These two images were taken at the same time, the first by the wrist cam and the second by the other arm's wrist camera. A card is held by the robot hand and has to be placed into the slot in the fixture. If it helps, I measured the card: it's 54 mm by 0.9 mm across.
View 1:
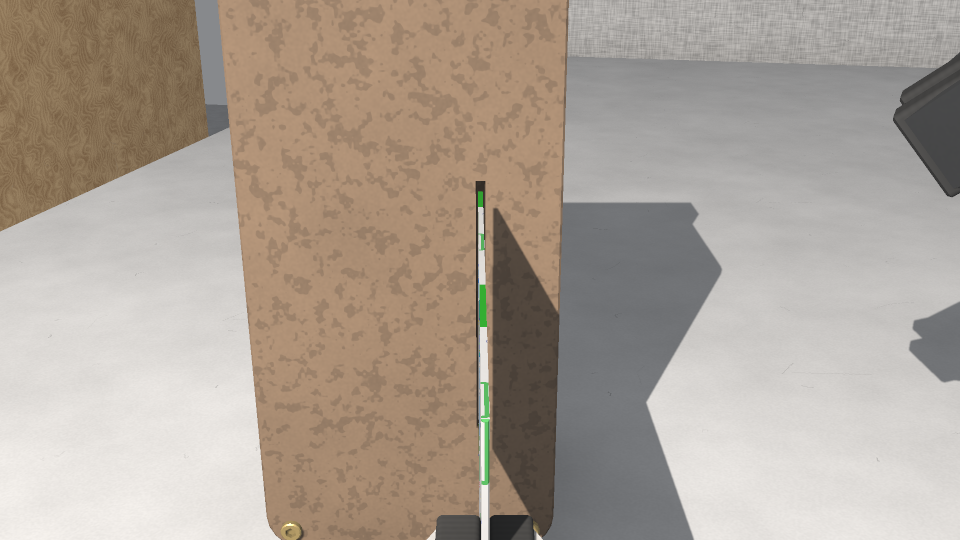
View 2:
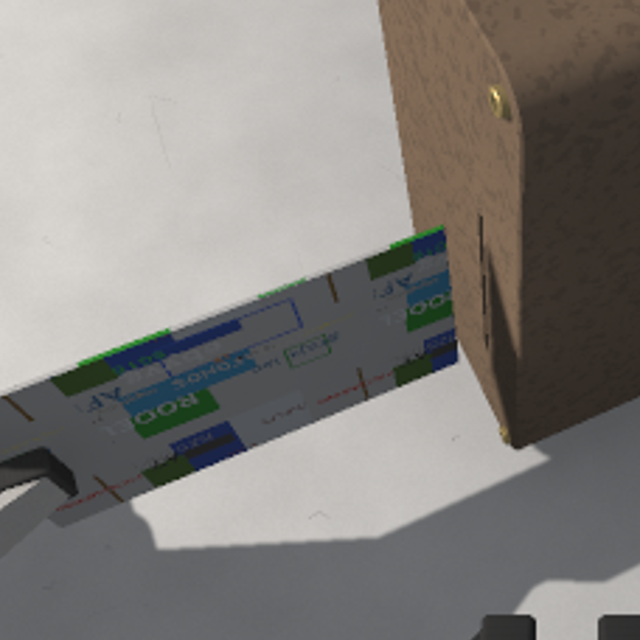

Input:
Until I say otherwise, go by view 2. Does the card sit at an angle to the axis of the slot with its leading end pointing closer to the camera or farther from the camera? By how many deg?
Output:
0°
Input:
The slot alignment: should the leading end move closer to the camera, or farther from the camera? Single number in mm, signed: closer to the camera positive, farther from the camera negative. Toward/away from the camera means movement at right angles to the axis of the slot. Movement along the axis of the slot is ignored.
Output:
-0.3
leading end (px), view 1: (480, 322)
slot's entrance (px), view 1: (480, 310)
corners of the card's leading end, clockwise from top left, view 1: (477, 198), (482, 198), (482, 435), (478, 435)
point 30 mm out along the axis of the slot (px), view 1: (480, 377)
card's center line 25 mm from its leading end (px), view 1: (481, 380)
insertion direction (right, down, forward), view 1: [-0.01, -0.35, 0.94]
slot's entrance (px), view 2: (483, 290)
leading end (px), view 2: (452, 301)
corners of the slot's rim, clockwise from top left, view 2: (477, 210), (482, 218), (488, 353), (485, 346)
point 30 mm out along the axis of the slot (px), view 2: (340, 346)
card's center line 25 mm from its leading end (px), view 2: (331, 349)
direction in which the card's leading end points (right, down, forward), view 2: [0.89, -0.37, 0.26]
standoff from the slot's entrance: 6.7 mm
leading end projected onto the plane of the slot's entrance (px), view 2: (483, 289)
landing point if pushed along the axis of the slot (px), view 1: (480, 308)
